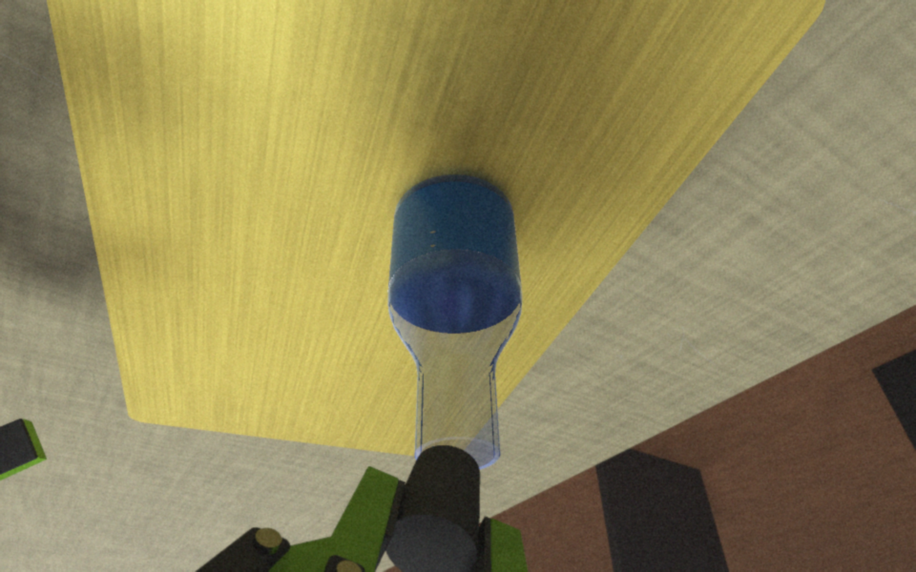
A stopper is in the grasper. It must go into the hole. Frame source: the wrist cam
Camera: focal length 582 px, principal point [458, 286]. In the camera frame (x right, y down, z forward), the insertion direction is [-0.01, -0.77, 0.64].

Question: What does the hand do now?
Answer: Tilt the stopper's tail end 9° right and 25° away from the camera, pivoting on its leading end. Move the stopper 2.8 mm right and 6.1 mm away from the camera. Then guide it straight in.
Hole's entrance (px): [457, 455]
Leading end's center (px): [447, 471]
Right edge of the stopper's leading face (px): [480, 474]
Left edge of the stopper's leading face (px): [414, 468]
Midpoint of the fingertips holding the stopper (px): [434, 519]
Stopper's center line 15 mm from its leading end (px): [437, 515]
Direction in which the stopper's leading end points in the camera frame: [0.14, -0.42, 0.90]
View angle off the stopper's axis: 44°
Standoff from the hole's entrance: 7.0 mm
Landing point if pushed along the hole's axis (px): [447, 446]
